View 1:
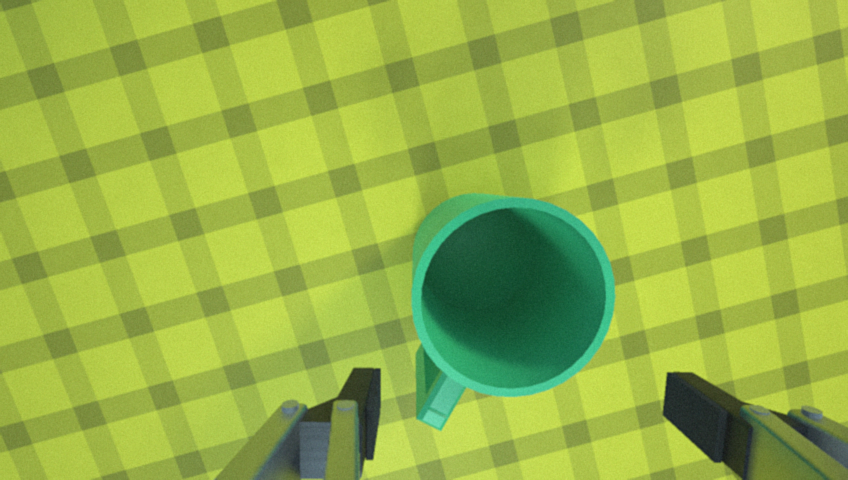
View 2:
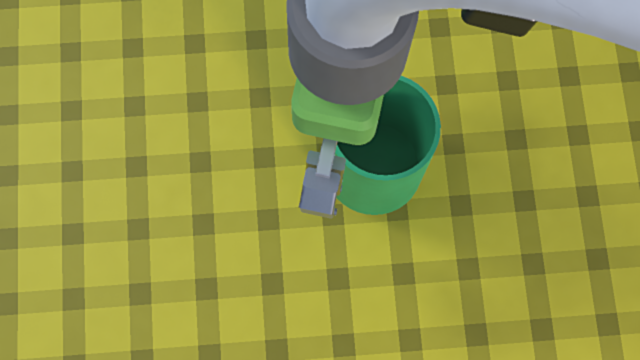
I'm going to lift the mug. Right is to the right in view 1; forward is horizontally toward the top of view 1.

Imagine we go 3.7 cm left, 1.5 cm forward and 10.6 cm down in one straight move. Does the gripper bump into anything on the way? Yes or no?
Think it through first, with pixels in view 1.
Path of the gripper's tip: [523, 391] to [417, 282]
Height above the table: 11.6 cm to 1.0 cm
After 5.7 cm, a finger hits the mug at [563, 308].
Answer: Yes
